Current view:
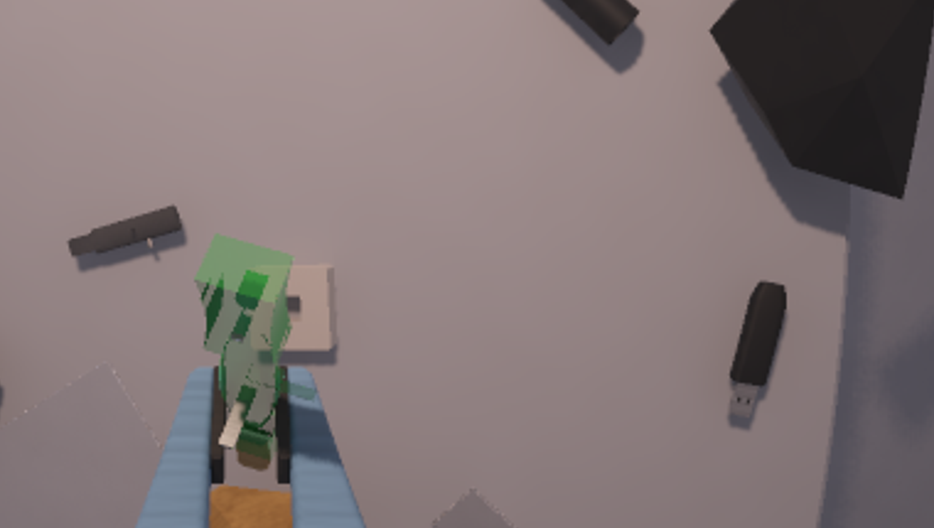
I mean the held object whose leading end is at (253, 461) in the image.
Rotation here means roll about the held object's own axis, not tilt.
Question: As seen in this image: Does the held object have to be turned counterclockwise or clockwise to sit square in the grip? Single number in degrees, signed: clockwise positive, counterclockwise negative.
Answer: -20
